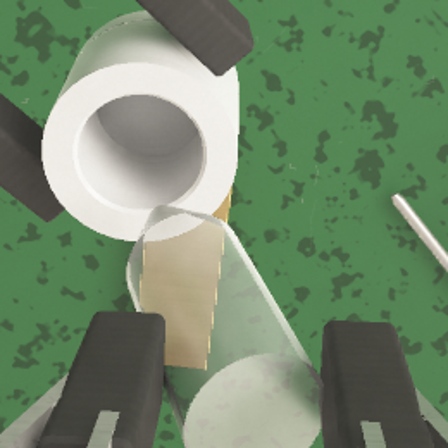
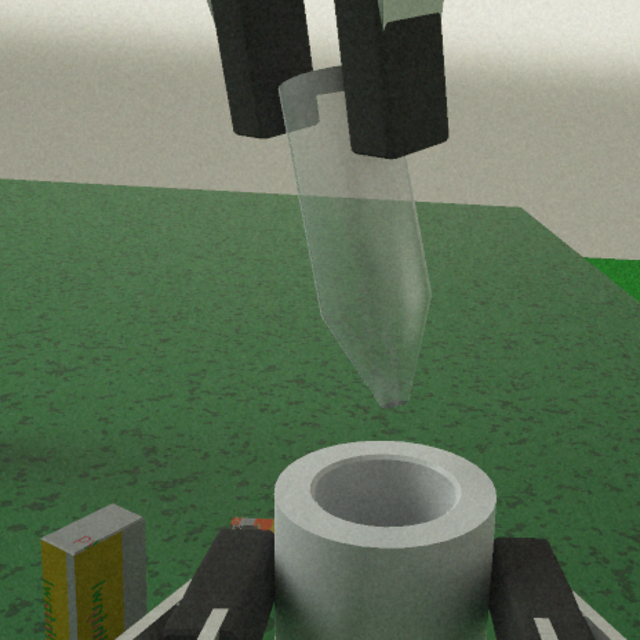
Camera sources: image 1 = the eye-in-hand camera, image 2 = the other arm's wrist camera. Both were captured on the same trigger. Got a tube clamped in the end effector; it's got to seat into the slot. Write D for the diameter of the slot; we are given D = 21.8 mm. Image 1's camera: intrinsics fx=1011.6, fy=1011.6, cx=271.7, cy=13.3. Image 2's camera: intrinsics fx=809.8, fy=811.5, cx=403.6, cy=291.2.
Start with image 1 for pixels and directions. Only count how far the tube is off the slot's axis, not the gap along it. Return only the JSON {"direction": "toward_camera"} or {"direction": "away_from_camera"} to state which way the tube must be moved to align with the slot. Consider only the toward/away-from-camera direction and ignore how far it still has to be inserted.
{"direction": "toward_camera"}

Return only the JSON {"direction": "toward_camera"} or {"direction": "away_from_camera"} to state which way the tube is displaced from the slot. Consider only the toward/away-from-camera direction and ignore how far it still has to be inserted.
{"direction": "away_from_camera"}

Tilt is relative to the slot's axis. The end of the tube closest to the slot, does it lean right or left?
It leans left.

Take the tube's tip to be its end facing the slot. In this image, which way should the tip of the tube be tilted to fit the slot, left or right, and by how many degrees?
Right, 17 degrees

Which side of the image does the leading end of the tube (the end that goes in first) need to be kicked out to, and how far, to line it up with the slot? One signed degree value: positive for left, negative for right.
-17°

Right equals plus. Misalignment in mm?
5.6 mm

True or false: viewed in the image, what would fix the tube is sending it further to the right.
False

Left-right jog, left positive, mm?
5.6 mm
